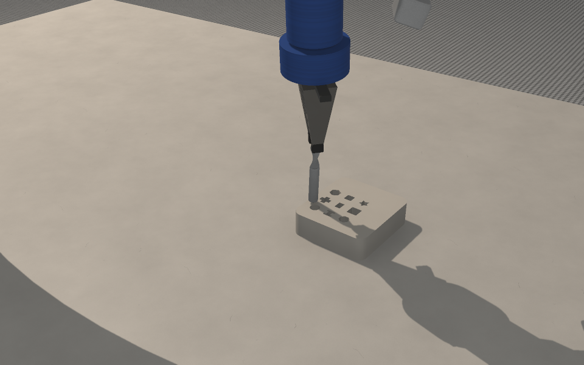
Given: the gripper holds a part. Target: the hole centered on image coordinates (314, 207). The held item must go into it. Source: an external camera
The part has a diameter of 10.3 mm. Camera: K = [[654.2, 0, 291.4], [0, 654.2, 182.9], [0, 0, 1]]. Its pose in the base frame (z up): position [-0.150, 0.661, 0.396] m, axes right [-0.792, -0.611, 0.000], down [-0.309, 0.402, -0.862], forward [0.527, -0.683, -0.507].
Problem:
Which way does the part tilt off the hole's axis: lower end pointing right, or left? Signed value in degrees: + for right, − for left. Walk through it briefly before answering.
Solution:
Lower end at (313, 200)
50 mm back along its center line: (314, 163)
If it were straight, that would be at (313, 158)
The difference has a component of 1.0 px right
At about 0.98 px/mm, that's 1.0 / 0.98 = 1.0 mm
Its top leans asin(1.0 / 50) = 1° that way, so its lower end points left
Answer: -1
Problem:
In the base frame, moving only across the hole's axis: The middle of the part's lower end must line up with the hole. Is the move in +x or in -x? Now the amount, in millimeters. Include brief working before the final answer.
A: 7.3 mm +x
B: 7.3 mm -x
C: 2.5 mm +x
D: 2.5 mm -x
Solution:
Move right ≈ 2.0 mm, along [-0.82, -0.58, 0.00]
Move away from the camera ≈ -9.8 mm, along [0.58, -0.82, 0.00]
x: 2.0 × -0.82 + -9.8 × 0.58 = -7.3 mm
Answer: B
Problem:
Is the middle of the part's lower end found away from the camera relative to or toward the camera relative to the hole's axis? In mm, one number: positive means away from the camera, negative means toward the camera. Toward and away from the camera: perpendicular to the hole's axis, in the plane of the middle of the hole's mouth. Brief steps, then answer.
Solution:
Lower end at (313, 200), hole at (314, 207)
Gap along the axis ≈ 2.8 mm
Pushed straight in, it lands at (313, 202)
Its miss has a component of 5.0 px away from the camera
Scale that way ≈ 0.51 px/mm
Offset = 5.0 / 0.51 = 9.8 mm
Answer: 9.8
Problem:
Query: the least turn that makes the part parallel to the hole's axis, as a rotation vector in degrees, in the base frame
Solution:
[7, 6, 0]
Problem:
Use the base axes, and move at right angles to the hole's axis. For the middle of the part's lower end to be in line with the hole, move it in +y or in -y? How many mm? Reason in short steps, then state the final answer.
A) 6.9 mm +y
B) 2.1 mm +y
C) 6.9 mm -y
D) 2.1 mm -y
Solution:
Move right ≈ 2.0 mm, along [-0.82, -0.58, 0.00]
Move away from the camera ≈ -9.8 mm, along [0.58, -0.82, 0.00]
y: 2.0 × -0.58 + -9.8 × -0.82 = 6.9 mm
Answer: A
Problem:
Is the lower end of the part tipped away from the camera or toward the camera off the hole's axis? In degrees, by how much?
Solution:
10° away
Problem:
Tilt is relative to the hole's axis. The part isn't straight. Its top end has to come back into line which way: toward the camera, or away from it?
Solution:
away
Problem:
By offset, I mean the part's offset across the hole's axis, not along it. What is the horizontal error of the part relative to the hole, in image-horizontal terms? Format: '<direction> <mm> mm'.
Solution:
left 2.0 mm
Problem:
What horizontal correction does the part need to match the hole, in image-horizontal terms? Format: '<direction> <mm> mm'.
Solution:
right 2.0 mm
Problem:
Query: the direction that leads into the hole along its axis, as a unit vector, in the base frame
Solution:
[0.00, 0.00, -1.00]
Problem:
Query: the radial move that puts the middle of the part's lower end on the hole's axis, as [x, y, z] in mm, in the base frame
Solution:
[-7.3, 6.9, 0.0]
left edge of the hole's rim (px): (309, 207)
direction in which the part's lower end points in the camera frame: [-0.01, 0.77, 0.64]
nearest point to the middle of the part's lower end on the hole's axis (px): (314, 205)
